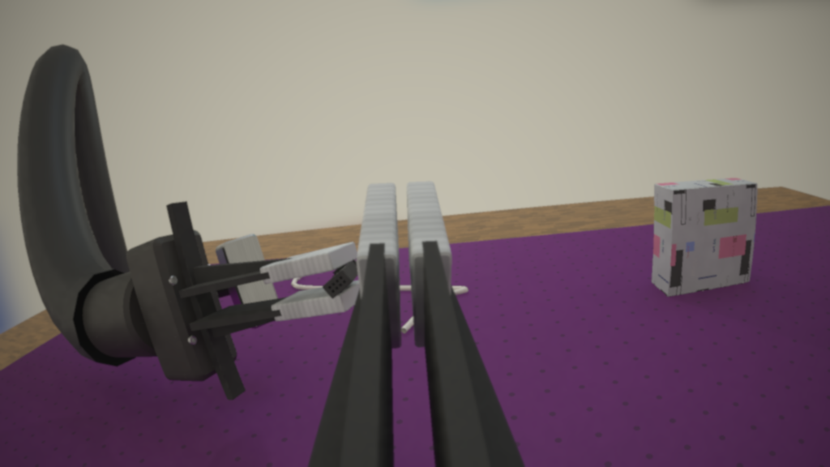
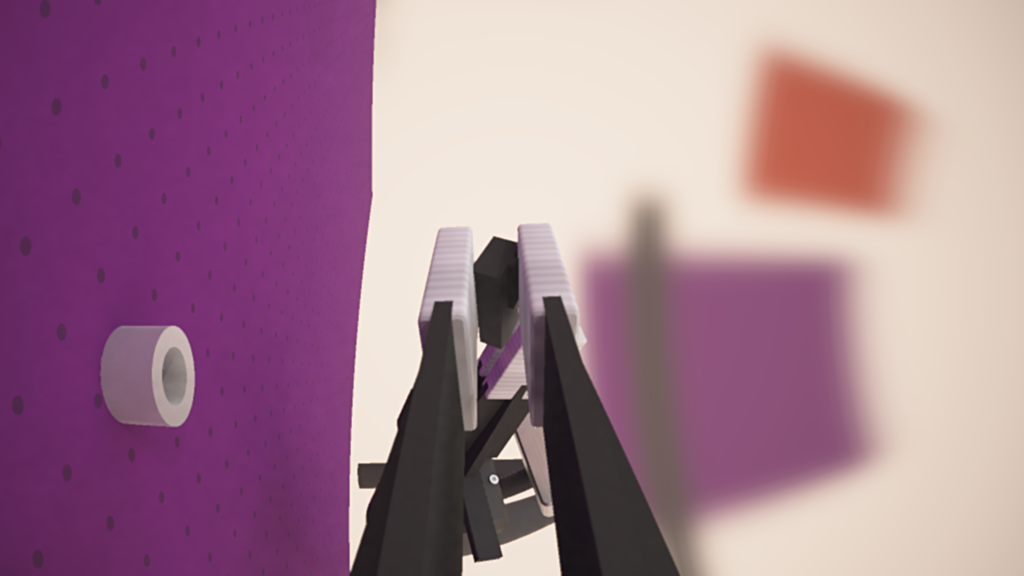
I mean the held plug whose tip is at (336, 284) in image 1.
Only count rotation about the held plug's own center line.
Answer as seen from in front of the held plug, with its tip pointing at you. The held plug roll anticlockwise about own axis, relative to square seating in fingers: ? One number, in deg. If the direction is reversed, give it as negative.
26
